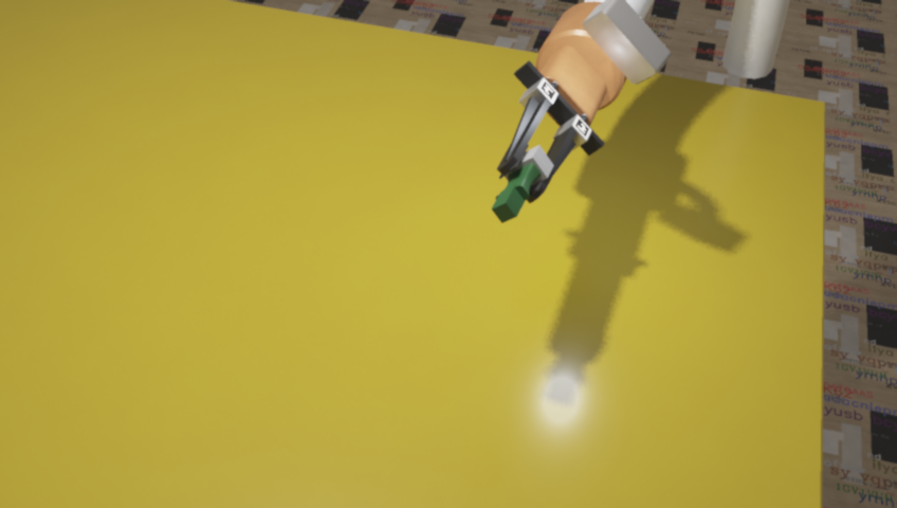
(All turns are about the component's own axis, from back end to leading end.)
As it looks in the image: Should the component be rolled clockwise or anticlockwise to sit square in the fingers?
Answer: anticlockwise
